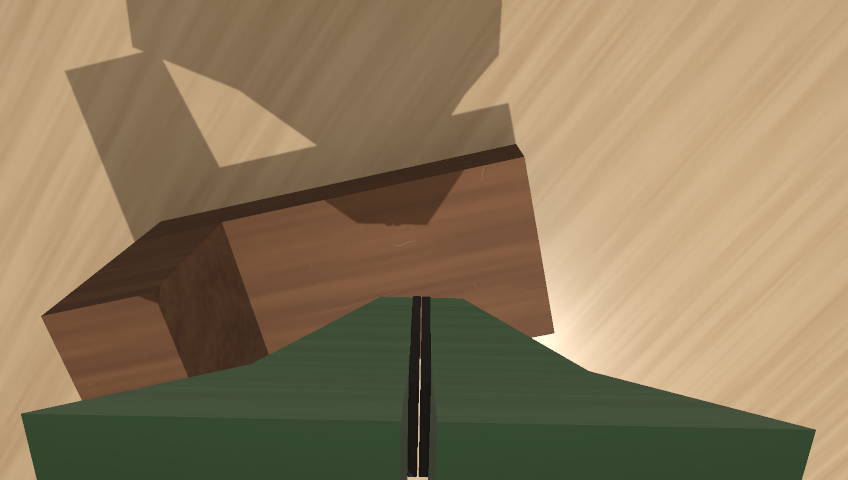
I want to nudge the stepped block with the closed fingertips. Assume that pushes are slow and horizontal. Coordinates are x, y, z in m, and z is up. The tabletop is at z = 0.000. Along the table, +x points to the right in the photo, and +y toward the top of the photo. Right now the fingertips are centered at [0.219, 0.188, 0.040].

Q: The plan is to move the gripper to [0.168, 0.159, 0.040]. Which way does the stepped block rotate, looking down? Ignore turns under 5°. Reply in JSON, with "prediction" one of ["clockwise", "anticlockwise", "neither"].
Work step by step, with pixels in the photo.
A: The push goes from [420, 337] to [149, 478].
In the photo, it goes mostly left.
The center of mass is at [294, 304]. Projected to the push's height, it's at [265, 368].
The push's line passes below the center of mass.
Pushing left, below the center of mass, turns it clockwise.
Answer: {"prediction": "clockwise"}
